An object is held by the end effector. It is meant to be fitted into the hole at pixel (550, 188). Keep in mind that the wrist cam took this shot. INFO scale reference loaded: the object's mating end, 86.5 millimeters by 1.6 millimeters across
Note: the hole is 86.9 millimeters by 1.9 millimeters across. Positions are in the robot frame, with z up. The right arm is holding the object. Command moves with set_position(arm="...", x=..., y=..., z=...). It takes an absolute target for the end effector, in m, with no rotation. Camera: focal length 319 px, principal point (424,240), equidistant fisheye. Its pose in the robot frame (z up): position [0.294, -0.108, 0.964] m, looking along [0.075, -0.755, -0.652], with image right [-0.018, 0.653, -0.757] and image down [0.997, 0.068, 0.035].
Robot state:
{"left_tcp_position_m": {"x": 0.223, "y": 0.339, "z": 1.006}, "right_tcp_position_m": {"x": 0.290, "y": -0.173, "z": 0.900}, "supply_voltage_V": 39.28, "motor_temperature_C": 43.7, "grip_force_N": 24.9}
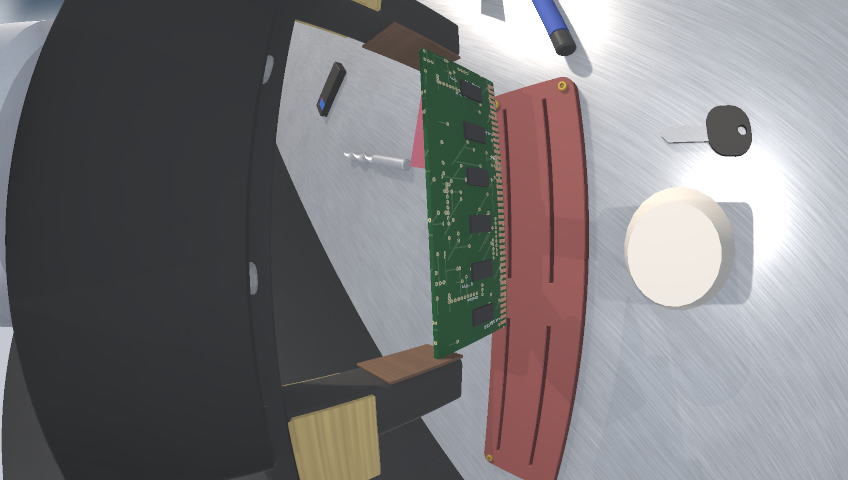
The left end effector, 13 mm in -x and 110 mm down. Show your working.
Now at {"x": 0.223, "y": 0.339, "z": 1.006}
Move by {"x": -0.013, "y": 0.000, "z": -0.110}
x: 0.223 - 0.013 = 0.210
y: 0.339 + 0.000 = 0.339
z: 1.006 - 0.110 = 0.896
So: set_position(arm="left", x=0.210, y=0.339, z=0.896)

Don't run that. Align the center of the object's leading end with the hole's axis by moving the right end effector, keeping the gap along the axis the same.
set_position(arm="right", x=0.281, y=-0.176, z=0.900)
